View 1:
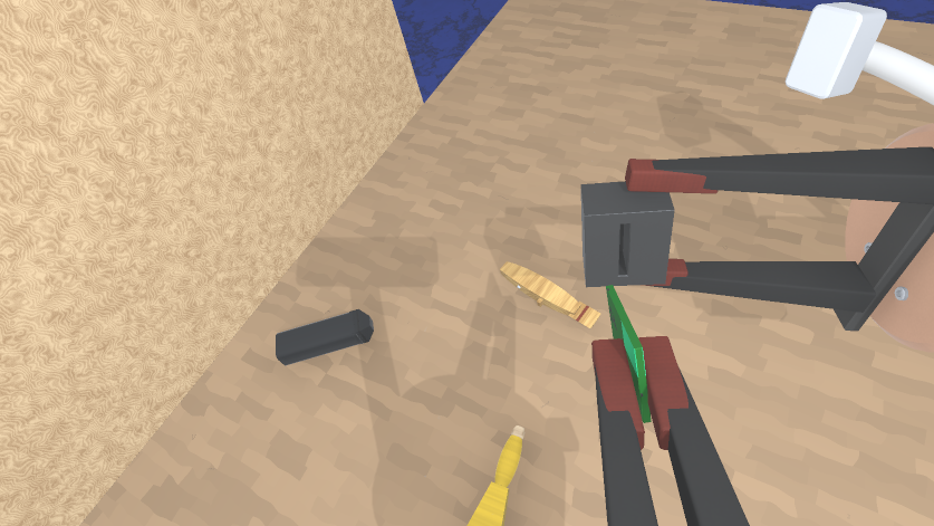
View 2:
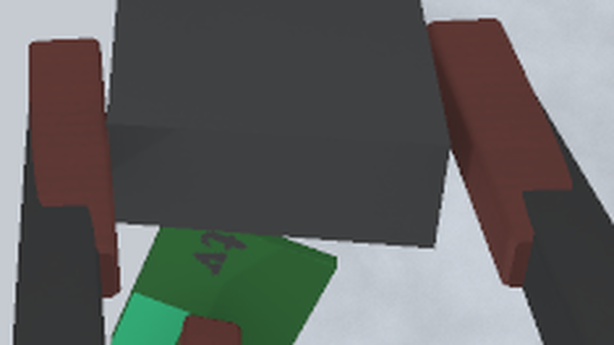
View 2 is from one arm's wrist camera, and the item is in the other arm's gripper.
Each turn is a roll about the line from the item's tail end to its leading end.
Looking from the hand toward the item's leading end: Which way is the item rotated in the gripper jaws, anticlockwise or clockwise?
Anticlockwise
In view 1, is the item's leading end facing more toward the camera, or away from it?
Away
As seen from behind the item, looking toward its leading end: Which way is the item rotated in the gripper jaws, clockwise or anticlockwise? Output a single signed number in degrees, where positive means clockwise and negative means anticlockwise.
-5
